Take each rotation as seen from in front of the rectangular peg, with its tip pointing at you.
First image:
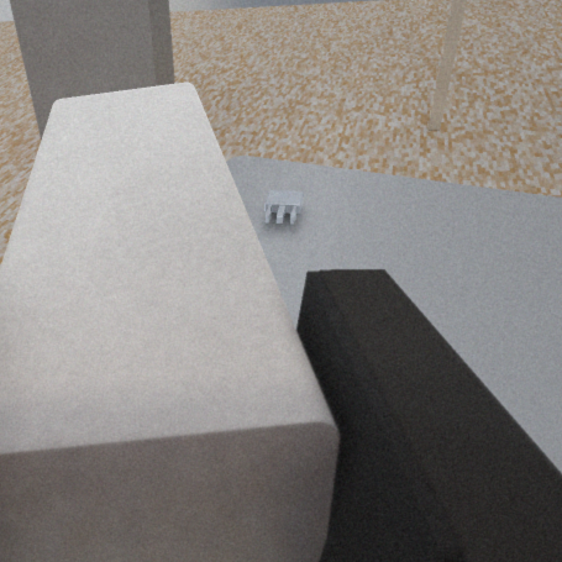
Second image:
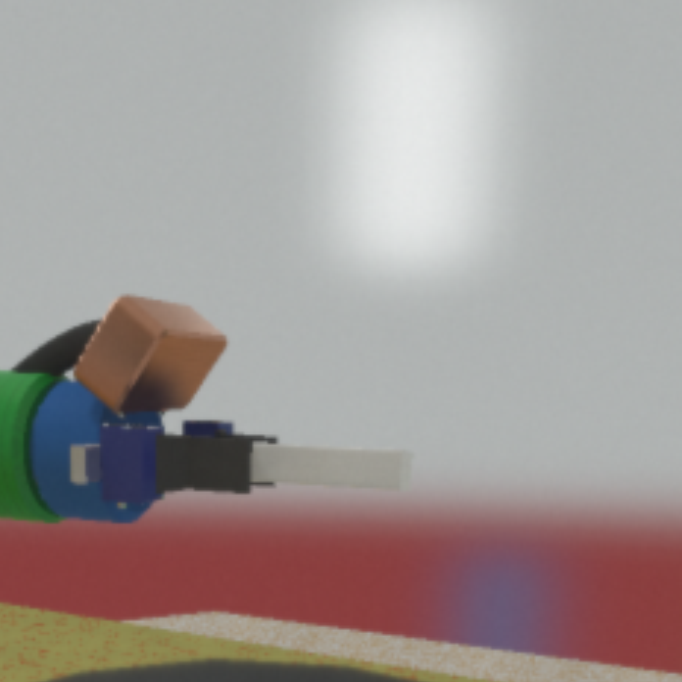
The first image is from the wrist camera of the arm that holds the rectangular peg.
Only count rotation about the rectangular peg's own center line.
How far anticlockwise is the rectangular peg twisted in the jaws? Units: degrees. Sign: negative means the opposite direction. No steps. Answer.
-6
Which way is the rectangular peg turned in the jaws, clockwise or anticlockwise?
clockwise
